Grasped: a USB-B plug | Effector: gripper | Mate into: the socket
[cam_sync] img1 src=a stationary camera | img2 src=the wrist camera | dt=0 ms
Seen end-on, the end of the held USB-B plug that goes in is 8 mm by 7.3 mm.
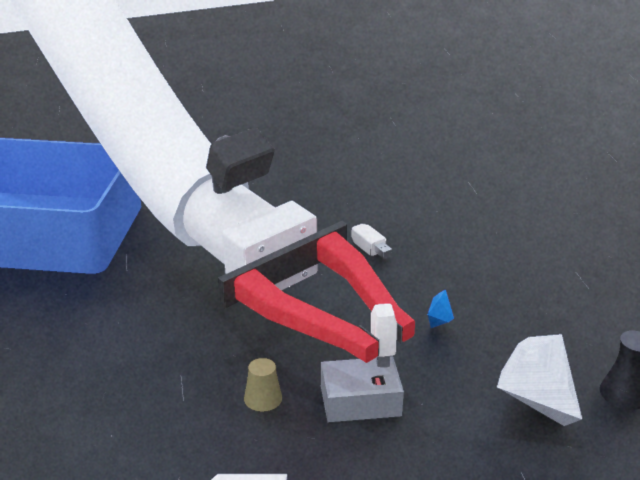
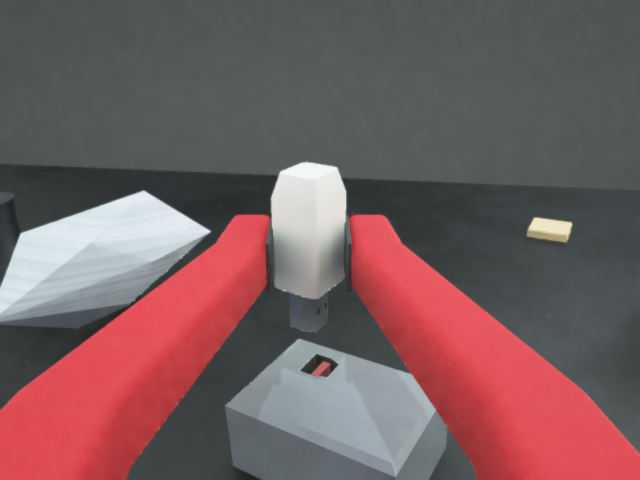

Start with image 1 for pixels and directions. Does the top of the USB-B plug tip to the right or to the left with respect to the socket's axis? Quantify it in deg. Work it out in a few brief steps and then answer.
Leading end at (382, 363)
30 mm back along its center line: (383, 325)
If it were straight, that would be at (384, 324)
The difference has a component of 1.1 px to the left
At about 1.71 px/mm, that's 1.1 / 1.71 = 0.6 mm
Its top leans asin(0.6 / 30) = 1° that way, so its leading end points to the right
Answer: 1 degree left
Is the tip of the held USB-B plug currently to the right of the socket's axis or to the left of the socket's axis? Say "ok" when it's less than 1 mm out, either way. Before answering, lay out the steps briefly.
Leading end at (382, 363), socket at (378, 380)
Gap along the axis ≈ 13.0 mm
Pushed straight in, it lands at (381, 379)
Its miss has a component of 3.4 px to the right
Scale that way ≈ 1.63 px/mm
Offset = 3.4 / 1.63 = 2.1 mm
Answer: right
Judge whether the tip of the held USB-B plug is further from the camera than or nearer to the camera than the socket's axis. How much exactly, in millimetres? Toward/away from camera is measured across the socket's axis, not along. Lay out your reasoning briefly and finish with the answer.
Image 1: leading end at (382, 363), socket at (378, 380)
Image 2: leading end at (310, 323), socket at (320, 366)
Let g be the gap along the axis, d the offset away from image 1's camera, and s the offset to the right in image 1
s ≈ 2.1 mm
In image 1 it looks 10.4 mm out along the axis: 0.75 g + 0.66 d = 10.4
In image 2 it looks 10.9 mm out along the axis: 0.8 g - 0.41 d + 0.43 s = 10.9
Solving: g = 13.0 mm, d = 1.0 mm
Answer: 1.0 mm further
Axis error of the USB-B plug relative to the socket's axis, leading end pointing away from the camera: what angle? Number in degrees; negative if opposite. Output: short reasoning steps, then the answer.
Leading end at (382, 363)
30 mm back along its center line: (383, 325)
If it were straight, that would be at (384, 324)
The difference has a component of 1.2 px nearer to the camera
At about 1.04 px/mm, that's 1.2 / 1.04 = 1.2 mm
Its top leans asin(1.2 / 30) = 2° that way, so its leading end points further from the camera
Answer: 2
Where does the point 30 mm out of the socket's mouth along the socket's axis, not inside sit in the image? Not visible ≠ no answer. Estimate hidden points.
(380, 342)
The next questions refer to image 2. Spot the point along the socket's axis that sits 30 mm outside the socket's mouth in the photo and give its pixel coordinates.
(315, 266)
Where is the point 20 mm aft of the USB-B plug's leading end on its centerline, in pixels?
(309, 254)
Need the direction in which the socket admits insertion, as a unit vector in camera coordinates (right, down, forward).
[0.04, 0.91, 0.40]
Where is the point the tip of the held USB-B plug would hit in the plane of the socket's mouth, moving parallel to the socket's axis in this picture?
(312, 364)
